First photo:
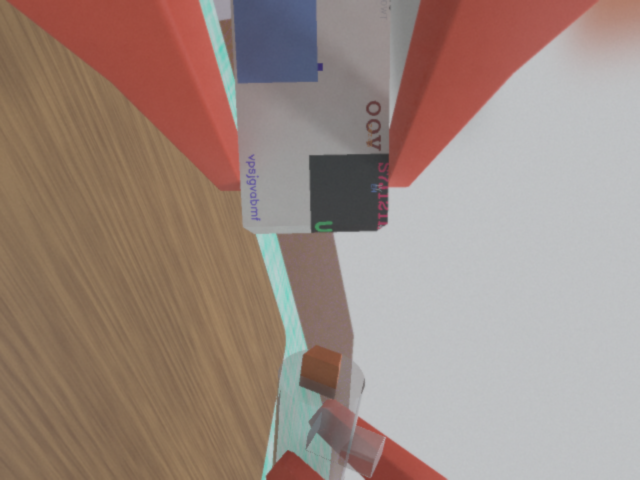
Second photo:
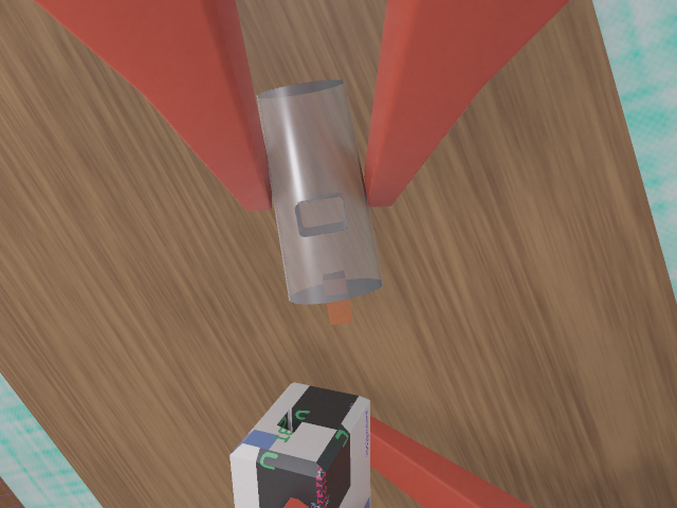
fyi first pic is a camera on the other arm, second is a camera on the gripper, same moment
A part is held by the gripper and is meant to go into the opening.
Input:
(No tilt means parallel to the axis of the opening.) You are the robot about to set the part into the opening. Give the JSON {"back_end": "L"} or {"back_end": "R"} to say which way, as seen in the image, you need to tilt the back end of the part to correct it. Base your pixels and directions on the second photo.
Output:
{"back_end": "R"}
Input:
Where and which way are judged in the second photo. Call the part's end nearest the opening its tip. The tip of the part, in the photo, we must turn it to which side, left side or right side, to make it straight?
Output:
left
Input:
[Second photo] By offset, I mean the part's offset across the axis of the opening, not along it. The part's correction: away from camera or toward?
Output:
Away from the camera.
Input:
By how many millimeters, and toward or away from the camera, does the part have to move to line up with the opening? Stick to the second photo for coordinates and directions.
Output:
5.4 mm away from the camera.
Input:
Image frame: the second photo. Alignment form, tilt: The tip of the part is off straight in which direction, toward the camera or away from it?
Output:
The tip is off straight by 12° toward the camera.
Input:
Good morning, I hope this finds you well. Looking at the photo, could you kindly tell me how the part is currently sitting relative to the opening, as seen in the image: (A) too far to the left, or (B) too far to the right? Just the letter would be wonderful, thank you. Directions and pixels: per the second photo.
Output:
B
